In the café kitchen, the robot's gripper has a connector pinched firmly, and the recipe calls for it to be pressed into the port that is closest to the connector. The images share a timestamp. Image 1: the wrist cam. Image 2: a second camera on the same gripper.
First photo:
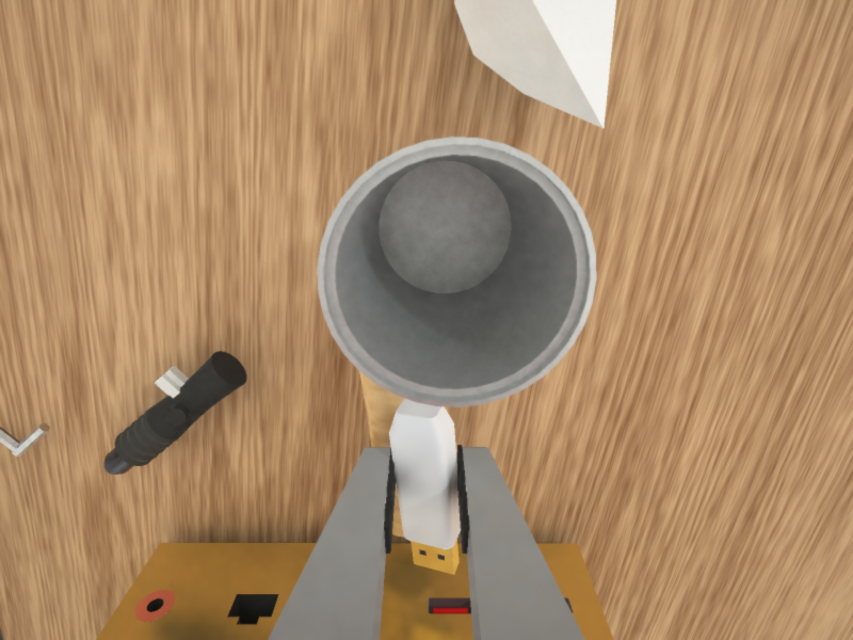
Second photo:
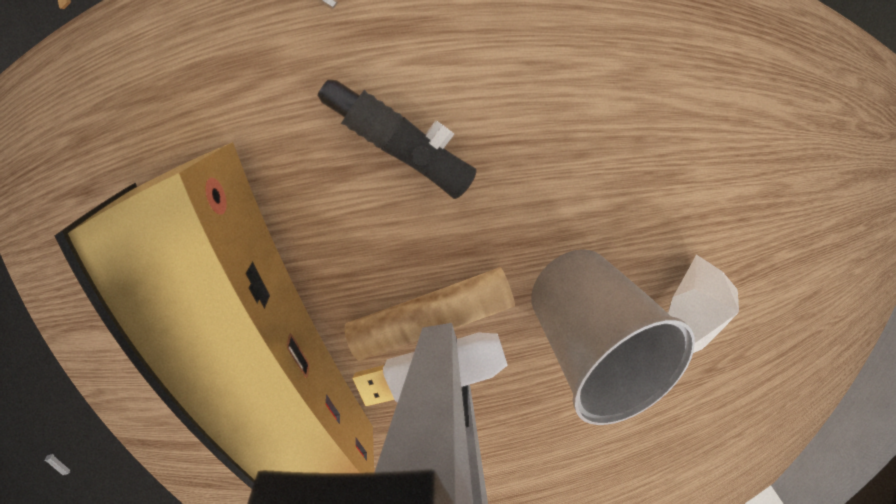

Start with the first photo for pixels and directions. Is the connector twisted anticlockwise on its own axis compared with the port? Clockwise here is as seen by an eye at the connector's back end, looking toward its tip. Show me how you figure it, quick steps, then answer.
Across its tip, its midline runs from (416, 557) to (457, 568)
Matched to the port, that would run from (414, 564) to (457, 561)
So it's rolled about 21° clockwise
Final answer: no

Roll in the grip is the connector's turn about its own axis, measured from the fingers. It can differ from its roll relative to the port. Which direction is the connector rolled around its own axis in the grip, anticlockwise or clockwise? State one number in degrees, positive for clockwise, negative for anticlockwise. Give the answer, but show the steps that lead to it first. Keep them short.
Across its tip, its midline runs from (416, 557) to (457, 568)
Square in the fingers, that would run from (414, 564) to (458, 561)
So it's rolled about 21° clockwise
Final answer: +21

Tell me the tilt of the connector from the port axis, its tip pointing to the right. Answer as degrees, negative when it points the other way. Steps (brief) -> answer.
Tip at (436, 563)
50 mm back along its center line: (420, 412)
If it were straight, that would be at (438, 404)
The difference has a component of 17.6 px to the left
At about 4.17 px/mm, that's 17.6 / 4.17 = 4.2 mm
Its back end leans asin(4.2 / 50) = 5° that way, so its tip points to the right
Final answer: +5

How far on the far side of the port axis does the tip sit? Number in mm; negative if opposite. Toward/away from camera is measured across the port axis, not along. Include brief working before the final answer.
The first photo: tip at (436, 563), port at (450, 605)
The second photo: tip at (360, 389), port at (333, 409)
Let g be the gap along the axis, d the offset away from the first photo's camera, and s the offset to the right in the first photo
s ≈ -4.1 mm
In the first photo it looks 9.9 mm out along the axis: 0.64 g + 0.77 d + 0.02 s = 9.9
In the second photo it looks 11.0 mm out along the axis: 0.93 g + 0.25 d + 0.25 s = 11.0
Solving: g = 12.2 mm, d = 2.9 mm
Final answer: +2.9

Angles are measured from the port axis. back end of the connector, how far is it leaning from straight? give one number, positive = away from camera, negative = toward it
-4°

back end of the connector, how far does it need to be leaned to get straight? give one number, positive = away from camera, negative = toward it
+4°
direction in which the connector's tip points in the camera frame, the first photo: [0.09, 0.91, 0.40]
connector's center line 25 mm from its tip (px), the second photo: (427, 372)
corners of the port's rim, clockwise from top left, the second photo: (326, 393), (340, 414), (339, 424), (325, 404)
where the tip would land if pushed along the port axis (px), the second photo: (329, 396)
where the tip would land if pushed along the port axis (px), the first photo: (436, 595)
